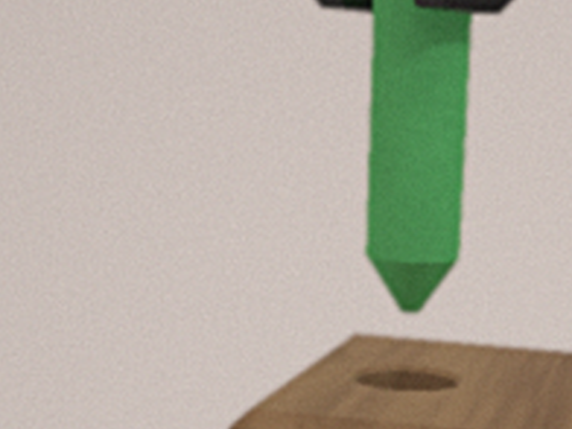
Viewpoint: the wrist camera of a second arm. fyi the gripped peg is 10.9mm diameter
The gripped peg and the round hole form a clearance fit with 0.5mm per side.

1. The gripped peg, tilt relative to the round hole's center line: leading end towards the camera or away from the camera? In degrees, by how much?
0°
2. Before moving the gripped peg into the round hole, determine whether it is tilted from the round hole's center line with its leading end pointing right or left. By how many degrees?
0°
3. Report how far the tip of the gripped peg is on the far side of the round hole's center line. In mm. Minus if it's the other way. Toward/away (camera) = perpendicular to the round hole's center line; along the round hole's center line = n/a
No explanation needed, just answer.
1.8
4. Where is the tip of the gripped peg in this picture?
[410, 312]
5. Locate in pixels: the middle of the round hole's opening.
[407, 377]
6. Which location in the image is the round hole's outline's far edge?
[407, 366]
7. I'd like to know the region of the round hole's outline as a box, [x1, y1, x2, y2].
[356, 366, 457, 390]
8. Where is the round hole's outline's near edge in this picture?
[406, 390]
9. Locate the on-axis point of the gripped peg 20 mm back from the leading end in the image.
[417, 135]
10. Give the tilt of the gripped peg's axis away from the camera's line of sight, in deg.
80
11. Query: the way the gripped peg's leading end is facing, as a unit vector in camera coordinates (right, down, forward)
[-0.05, 0.97, 0.25]
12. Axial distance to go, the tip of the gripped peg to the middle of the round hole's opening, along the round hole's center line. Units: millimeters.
7.4 mm
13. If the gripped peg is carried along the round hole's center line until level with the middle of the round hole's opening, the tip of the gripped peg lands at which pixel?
[407, 374]
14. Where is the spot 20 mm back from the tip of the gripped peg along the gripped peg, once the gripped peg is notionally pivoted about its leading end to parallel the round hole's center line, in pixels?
[417, 135]
